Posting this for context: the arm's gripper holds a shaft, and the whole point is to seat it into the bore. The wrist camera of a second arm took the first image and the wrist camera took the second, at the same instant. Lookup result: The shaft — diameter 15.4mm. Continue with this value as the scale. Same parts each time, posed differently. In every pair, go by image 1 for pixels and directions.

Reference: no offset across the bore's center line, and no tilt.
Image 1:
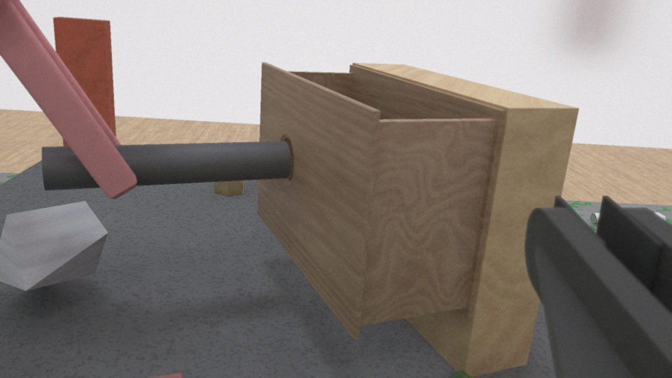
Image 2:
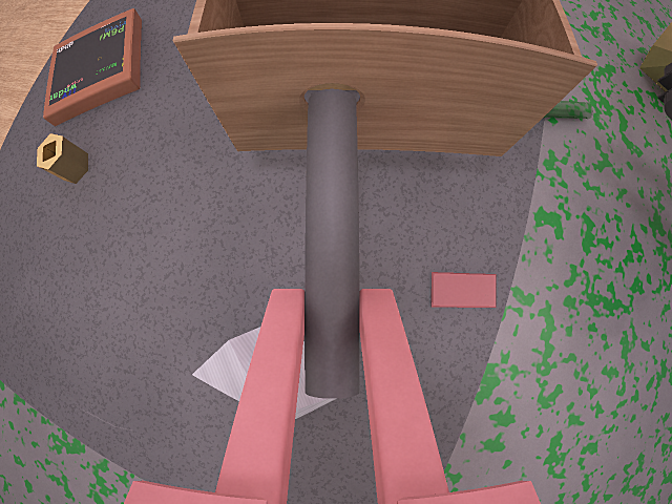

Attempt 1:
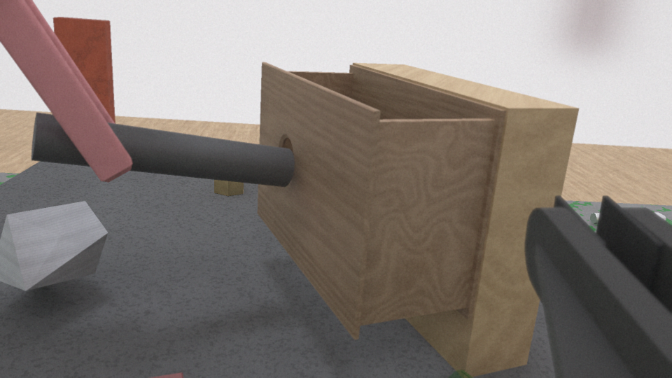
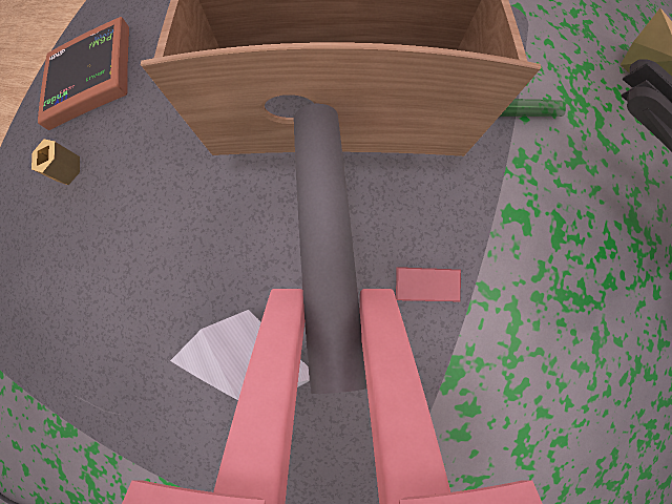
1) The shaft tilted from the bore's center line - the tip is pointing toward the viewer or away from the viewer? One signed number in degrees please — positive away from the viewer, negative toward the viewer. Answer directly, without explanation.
8
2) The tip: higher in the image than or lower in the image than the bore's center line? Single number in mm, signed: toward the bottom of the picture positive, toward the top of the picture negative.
3
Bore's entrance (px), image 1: [285, 159]

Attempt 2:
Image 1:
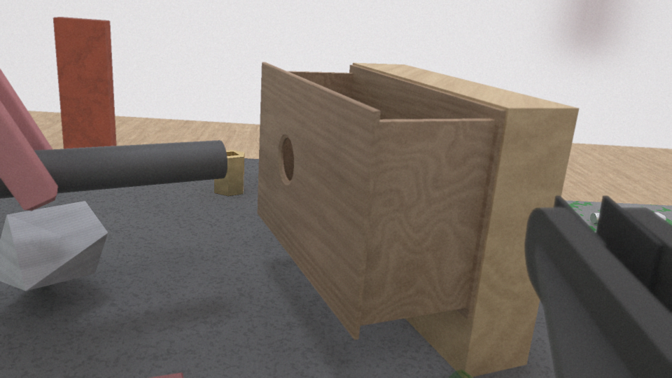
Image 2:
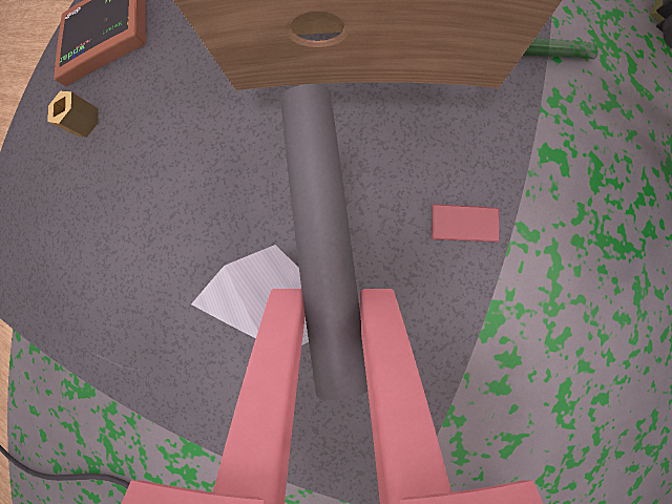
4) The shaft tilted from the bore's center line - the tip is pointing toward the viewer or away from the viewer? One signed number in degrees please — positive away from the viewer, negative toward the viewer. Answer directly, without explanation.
7
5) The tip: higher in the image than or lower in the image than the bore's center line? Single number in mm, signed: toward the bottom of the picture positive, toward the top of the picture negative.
-1
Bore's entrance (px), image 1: [285, 159]
